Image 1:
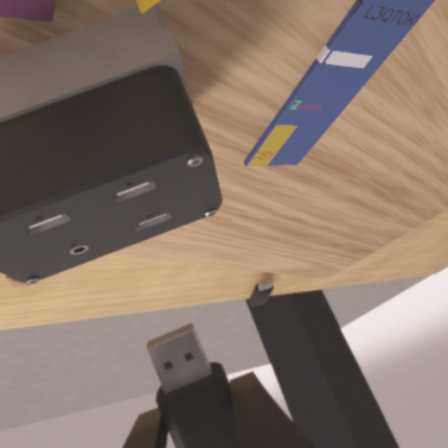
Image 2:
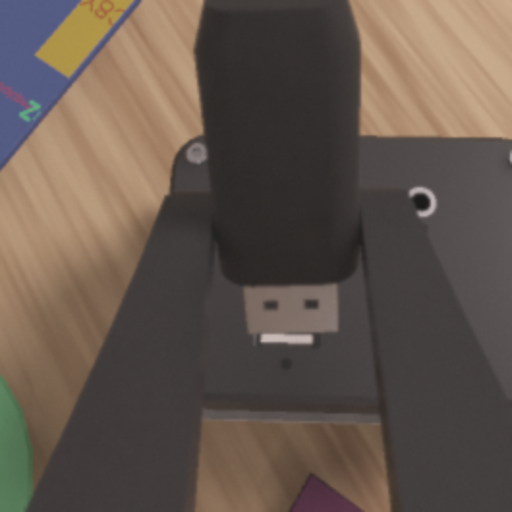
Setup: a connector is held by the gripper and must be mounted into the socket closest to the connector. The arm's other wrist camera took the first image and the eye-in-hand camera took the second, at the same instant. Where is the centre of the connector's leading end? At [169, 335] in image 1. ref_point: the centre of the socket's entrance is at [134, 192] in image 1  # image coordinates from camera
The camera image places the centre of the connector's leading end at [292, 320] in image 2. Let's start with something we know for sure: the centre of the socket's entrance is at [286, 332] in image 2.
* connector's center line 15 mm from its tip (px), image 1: [193, 391]
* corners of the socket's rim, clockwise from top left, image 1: [110, 196], [152, 180], [156, 187], [116, 203]
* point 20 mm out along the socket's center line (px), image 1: [153, 255]
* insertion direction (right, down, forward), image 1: [-0.33, -0.82, 0.46]
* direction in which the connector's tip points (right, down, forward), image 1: [-0.38, -0.92, -0.05]
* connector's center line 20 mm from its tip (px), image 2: [286, 211]
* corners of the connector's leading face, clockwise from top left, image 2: [249, 307], [335, 305], [337, 332], [247, 335]
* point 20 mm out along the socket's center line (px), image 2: [284, 314]
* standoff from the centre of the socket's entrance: 41.5 mm
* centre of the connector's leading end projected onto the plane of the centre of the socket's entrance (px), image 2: [294, 356]
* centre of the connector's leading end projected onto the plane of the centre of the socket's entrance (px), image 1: [125, 188]

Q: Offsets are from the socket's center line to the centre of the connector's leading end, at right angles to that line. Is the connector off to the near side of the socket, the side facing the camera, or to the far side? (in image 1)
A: near

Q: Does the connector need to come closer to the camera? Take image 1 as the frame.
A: No.

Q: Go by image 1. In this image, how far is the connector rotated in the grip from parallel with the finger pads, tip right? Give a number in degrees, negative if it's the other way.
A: -1

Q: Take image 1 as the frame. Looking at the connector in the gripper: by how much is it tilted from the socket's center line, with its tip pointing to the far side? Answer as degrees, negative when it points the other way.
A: -30

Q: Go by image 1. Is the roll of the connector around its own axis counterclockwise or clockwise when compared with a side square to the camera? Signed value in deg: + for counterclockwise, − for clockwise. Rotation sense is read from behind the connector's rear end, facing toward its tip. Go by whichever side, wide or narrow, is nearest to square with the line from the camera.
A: +11
